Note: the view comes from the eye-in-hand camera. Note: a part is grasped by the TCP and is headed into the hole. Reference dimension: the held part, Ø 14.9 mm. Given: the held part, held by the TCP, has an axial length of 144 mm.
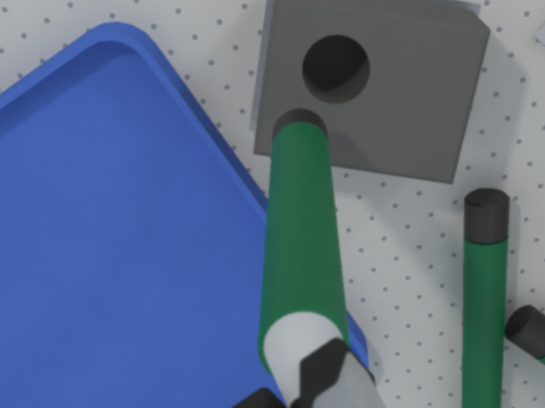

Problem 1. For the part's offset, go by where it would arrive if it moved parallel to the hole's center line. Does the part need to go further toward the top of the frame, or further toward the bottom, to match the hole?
Further toward the top
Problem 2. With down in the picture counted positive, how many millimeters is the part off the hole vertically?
13.8 mm
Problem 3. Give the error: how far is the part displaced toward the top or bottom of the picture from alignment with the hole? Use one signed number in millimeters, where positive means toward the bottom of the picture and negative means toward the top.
+13.8 mm
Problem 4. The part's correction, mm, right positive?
10.0 mm
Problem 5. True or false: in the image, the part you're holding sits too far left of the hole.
True
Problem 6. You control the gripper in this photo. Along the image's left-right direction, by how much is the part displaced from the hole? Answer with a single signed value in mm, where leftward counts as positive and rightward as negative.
+10.0 mm
